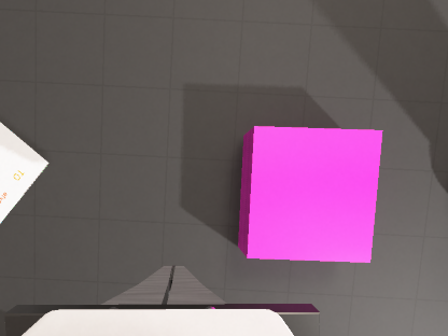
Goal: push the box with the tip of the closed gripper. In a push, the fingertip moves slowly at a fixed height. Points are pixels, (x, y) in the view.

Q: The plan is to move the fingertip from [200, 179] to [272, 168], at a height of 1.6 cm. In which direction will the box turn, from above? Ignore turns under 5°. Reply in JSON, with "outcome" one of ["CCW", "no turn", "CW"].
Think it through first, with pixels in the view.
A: In the view, it goes mostly right.
The center of mass is at [302, 194].
The push's line passes above the center of mass.
Pushing right, above the center of mass, turns it clockwise.
Answer: {"outcome": "CW"}
